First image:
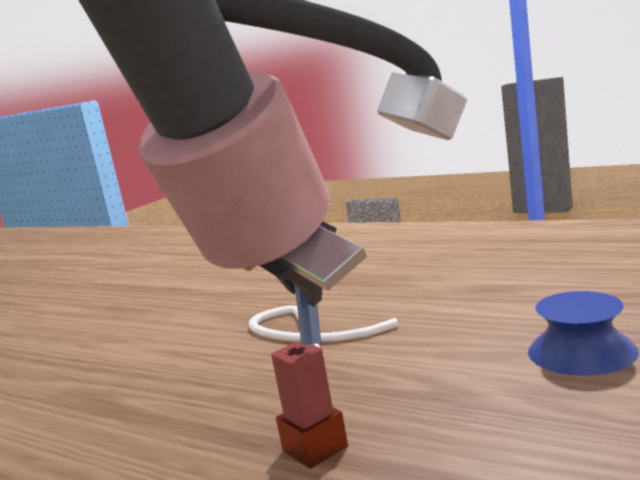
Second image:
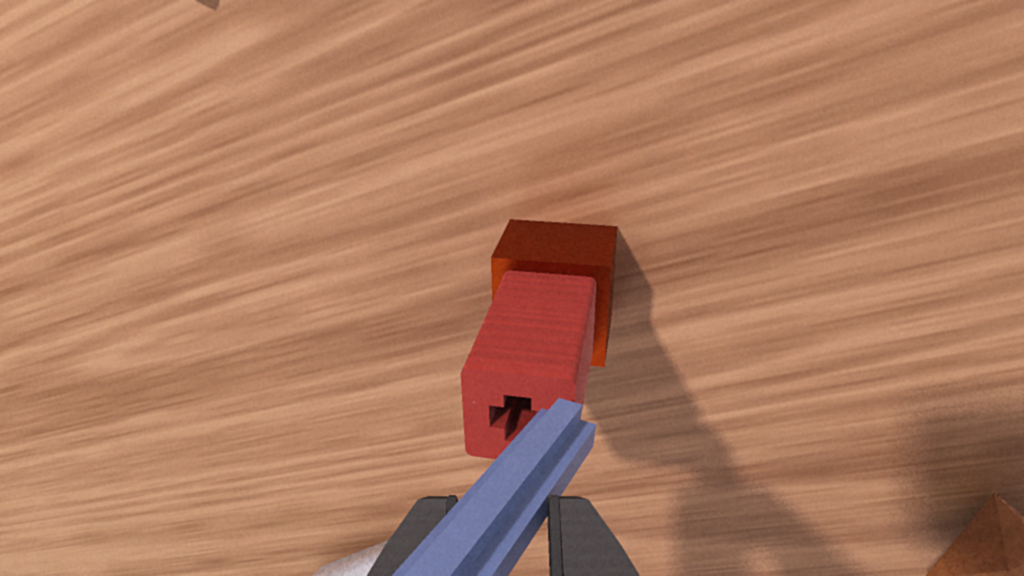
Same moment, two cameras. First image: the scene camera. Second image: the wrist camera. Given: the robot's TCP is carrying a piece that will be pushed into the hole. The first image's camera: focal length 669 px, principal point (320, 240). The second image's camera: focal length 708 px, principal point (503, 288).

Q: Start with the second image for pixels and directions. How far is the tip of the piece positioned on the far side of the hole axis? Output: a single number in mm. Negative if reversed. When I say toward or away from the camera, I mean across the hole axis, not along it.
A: -5.3

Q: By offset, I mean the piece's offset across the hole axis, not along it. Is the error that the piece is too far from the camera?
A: No

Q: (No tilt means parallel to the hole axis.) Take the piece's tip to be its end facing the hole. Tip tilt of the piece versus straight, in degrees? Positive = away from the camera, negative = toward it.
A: +10.5°

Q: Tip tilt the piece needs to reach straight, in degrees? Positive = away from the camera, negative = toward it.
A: -10.5°

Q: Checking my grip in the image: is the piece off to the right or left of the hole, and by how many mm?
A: Right, 8.1 mm

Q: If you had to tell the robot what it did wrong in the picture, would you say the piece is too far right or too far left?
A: I'd say it's too far right.

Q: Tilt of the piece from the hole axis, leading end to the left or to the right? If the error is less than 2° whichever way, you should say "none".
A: right

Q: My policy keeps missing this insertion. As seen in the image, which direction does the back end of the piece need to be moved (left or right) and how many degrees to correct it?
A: Right, 14.2 degrees
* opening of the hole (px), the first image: (296, 351)
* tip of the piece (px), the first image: (311, 343)
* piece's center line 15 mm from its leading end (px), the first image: (307, 312)
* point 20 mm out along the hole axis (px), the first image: (289, 313)
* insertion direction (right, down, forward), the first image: [0.17, 0.95, 0.26]
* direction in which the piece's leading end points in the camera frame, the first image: [0.11, 0.99, -0.04]
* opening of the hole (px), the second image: (517, 419)
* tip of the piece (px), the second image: (567, 427)
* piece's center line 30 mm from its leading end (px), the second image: (486, 532)
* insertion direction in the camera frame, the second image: [0.21, -0.48, 0.85]
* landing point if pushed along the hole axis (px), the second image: (570, 408)
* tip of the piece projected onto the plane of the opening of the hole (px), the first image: (313, 352)

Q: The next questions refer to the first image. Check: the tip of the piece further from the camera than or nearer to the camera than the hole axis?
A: nearer

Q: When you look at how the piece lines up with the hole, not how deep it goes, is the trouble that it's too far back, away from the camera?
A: No
